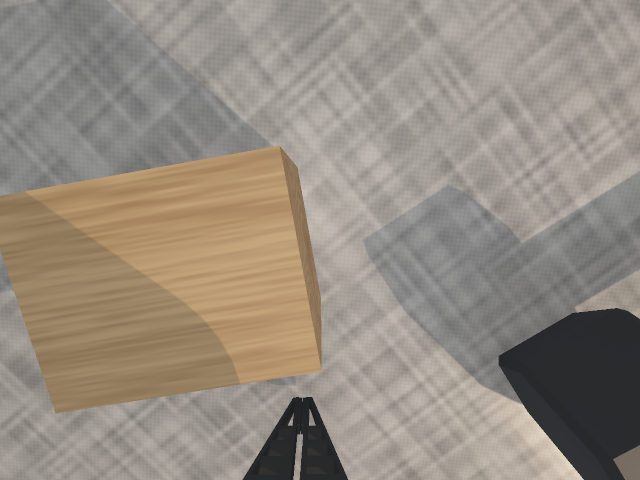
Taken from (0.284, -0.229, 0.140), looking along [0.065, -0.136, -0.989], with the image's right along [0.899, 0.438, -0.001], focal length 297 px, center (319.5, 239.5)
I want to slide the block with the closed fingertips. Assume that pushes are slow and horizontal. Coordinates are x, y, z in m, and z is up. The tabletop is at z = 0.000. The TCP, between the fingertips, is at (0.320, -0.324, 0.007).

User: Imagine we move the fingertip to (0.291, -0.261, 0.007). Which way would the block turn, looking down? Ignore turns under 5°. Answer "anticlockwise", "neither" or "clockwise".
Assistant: anticlockwise
